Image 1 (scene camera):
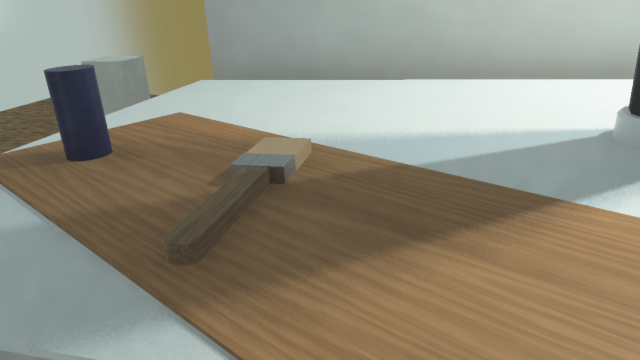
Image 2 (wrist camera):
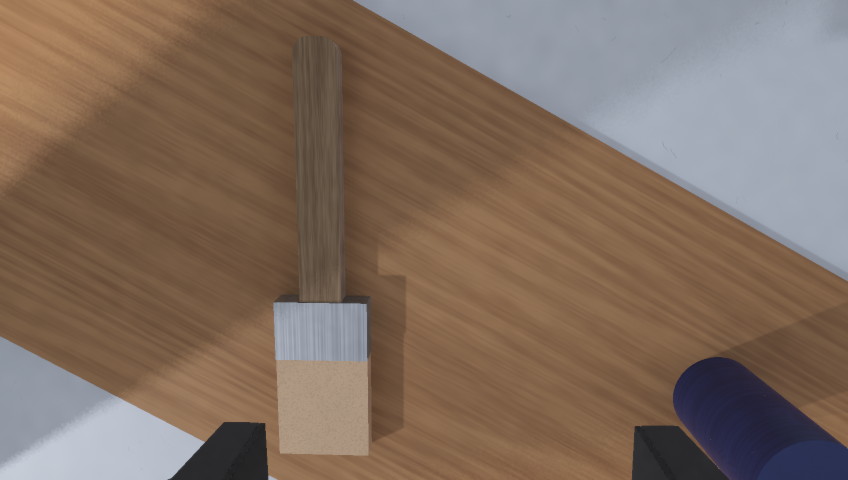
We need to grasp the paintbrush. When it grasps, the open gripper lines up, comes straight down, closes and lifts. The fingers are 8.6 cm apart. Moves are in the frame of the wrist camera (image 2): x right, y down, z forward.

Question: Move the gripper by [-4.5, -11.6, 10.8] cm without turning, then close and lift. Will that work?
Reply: Yes.

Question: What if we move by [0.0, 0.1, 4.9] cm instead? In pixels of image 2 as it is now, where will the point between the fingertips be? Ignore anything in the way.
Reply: [442, 402]
